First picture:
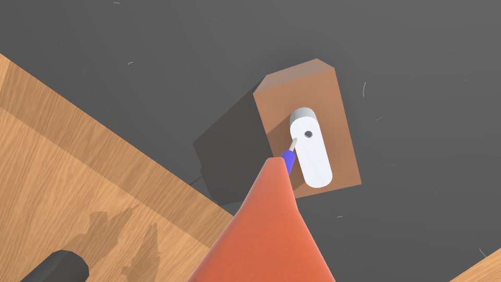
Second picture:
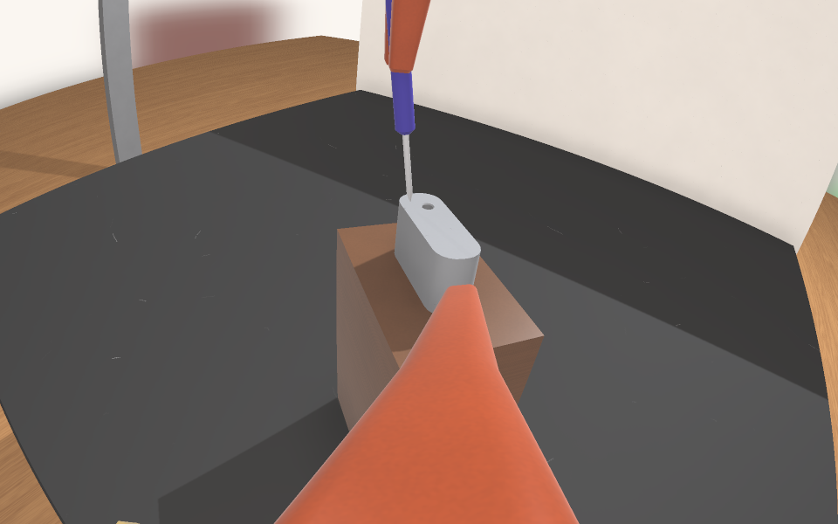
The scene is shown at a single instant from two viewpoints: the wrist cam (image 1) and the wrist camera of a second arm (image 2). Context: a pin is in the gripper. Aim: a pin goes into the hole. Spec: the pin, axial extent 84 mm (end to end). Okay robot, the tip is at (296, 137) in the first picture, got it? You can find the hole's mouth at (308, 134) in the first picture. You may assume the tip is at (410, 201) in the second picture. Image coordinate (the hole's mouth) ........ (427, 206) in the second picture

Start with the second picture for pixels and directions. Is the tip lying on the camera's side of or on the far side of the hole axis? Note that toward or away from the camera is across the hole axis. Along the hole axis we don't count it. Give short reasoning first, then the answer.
The second picture: tip at (410, 201), hole at (427, 206)
The first picture: tip at (296, 137), hole at (308, 134)
Let g be the gap along the axis, d the offset away from the second picture's camera, and s the offset to the right in the second picture
s ≈ -7.4 mm
In the second picture it looks 1.1 mm out along the axis: 0.89 g + 0.46 d + 0.01 s = 1.1
In the first picture it looks 0.3 mm out along the axis: 0.32 g - 0.89 d + 0.33 s = 0.3
Solving: g = 2.5 mm, d = -2.2 mm
Answer: camera's side
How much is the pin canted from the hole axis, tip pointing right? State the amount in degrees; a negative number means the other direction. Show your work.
Tip at (410, 201)
50 mm back along its center line: (401, 82)
If it were straight, that would be at (423, 82)
The difference has a component of 21.5 px left
At about 2.72 px/mm, that's 21.5 / 2.72 = 7.9 mm
Its back end leans asin(7.9 / 50) = 9° that way, so its tip points right
Answer: 9
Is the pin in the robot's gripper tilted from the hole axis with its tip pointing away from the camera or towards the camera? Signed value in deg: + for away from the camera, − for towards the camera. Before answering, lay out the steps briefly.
If it were straight, the pin would be seen about 63° from end-on
It's seen about 62° from end-on
Its back end leans 63 - 62 = 1° towards the camera, so its tip points away from the camera
Answer: 1
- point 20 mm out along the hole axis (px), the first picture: (310, 145)
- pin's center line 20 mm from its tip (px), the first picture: (291, 148)
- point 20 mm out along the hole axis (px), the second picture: (433, 162)
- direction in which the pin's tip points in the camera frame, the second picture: [0.05, 0.82, 0.57]
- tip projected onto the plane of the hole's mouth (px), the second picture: (409, 206)
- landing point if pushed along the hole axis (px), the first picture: (296, 136)
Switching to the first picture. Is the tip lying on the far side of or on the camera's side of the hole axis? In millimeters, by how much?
0.0 mm
